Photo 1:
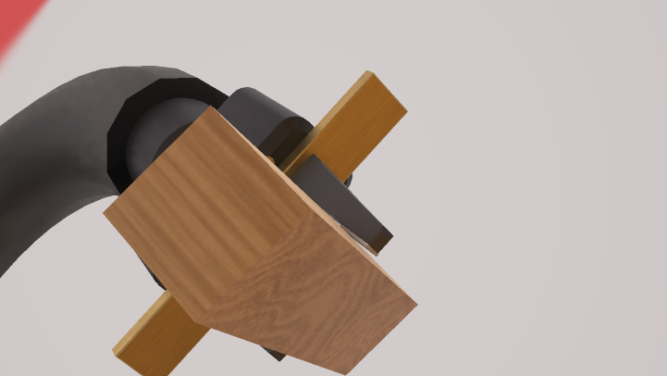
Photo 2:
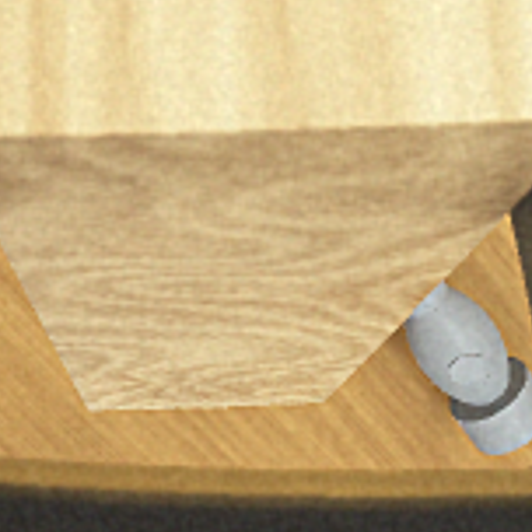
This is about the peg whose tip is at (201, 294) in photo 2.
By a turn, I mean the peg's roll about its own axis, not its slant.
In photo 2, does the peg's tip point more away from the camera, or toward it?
away
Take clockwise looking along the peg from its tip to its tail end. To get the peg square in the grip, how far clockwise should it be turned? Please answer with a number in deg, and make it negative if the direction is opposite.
-4
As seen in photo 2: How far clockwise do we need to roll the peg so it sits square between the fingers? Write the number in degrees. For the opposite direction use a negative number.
4
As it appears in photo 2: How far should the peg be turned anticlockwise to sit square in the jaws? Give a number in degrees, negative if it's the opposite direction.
-4
